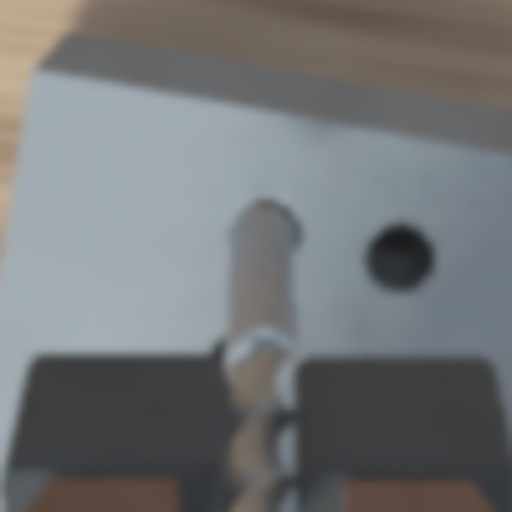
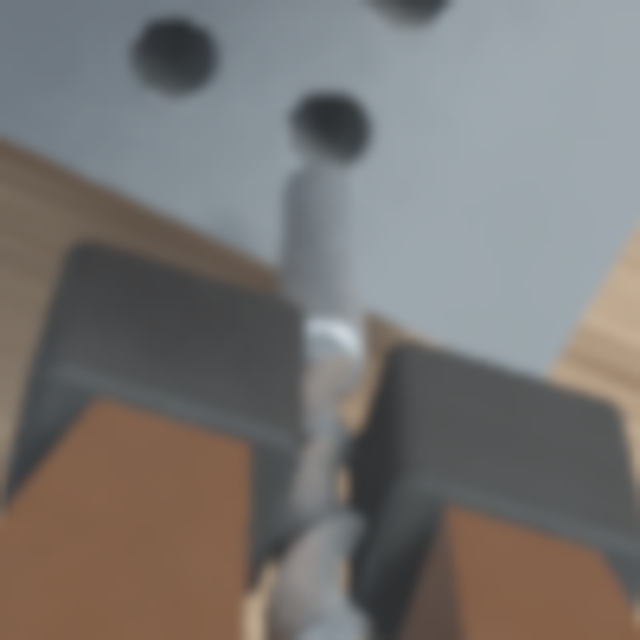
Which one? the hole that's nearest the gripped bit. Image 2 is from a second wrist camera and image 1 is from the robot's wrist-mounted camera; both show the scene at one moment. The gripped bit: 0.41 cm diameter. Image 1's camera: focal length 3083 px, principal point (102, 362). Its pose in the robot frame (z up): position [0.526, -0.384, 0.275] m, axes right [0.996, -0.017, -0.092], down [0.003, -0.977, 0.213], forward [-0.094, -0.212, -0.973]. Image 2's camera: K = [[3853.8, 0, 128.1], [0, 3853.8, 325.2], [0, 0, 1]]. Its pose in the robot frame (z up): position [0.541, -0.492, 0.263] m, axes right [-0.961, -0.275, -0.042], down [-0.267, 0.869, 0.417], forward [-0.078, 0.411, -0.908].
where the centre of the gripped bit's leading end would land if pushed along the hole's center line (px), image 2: (320, 152)
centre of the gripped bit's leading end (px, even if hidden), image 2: (321, 197)
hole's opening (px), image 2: (327, 133)
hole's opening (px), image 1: (265, 234)
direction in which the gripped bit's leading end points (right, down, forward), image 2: [0.05, -0.31, 0.95]
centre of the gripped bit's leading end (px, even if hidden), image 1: (262, 232)

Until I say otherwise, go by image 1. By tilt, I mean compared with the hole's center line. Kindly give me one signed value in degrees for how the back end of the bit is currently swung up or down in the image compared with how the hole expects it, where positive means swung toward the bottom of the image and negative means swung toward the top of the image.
+5.9°

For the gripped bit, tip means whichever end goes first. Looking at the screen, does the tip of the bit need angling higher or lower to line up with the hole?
Lower
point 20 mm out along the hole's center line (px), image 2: (329, 285)
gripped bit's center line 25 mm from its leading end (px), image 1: (261, 351)

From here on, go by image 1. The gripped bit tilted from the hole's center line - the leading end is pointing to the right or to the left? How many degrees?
left, 2.4°

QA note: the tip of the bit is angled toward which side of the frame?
Left
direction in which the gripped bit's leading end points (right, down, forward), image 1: [0.05, -0.31, 0.95]
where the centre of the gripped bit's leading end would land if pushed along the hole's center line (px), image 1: (265, 216)
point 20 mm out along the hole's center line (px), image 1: (252, 290)

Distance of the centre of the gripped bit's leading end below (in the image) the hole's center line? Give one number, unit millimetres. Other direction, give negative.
-1.2

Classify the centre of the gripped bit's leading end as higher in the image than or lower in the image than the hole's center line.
higher
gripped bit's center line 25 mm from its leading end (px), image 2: (319, 349)
